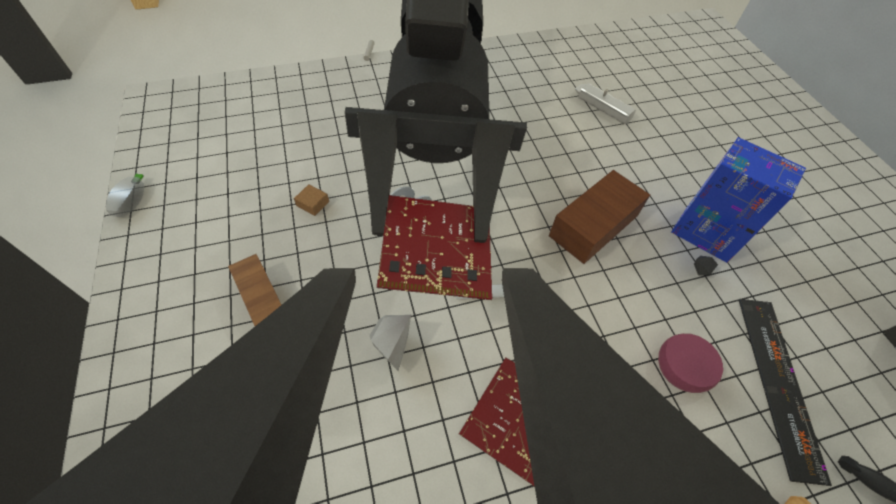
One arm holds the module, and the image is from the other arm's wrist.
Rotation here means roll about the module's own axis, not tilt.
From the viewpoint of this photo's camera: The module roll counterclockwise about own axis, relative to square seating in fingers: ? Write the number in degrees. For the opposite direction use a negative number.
-4
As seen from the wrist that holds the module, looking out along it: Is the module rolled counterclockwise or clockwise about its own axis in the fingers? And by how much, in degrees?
counterclockwise, 4°
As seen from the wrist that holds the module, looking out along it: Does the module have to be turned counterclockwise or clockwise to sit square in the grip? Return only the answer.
clockwise
